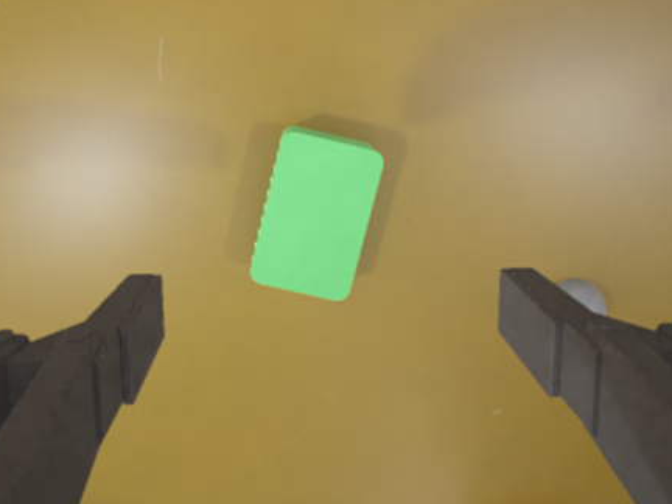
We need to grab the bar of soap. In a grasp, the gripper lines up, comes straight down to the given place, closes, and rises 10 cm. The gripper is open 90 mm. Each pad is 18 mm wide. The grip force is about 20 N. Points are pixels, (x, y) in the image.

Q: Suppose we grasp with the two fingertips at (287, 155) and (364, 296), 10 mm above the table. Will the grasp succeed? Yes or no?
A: No
